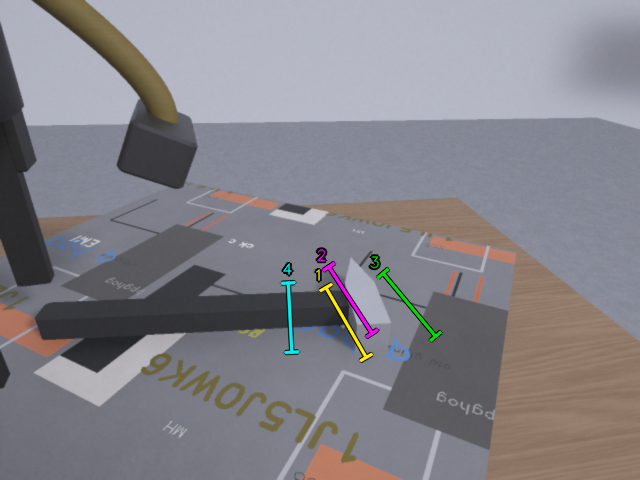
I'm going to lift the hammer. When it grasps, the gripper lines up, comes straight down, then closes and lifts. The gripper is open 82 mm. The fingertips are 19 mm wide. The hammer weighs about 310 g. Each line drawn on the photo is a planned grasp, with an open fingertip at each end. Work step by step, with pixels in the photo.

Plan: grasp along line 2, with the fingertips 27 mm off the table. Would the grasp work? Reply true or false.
Open fingertips: (328, 266) and (372, 333)
Way in: clear.
Between the pads: nothing. They close 4 mm short of it.
Answer: false
